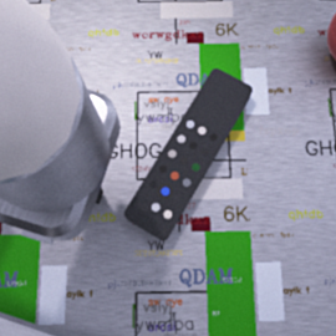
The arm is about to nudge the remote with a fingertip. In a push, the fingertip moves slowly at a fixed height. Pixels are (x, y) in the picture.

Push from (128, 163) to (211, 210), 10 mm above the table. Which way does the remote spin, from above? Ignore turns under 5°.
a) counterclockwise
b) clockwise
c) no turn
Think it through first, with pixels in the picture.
In the picture, it goes mostly right.
The center of mass is at (190, 152).
The push's line passes below the center of mass.
Pushing right, below the center of mass, turns it counterclockwise.
Answer: a
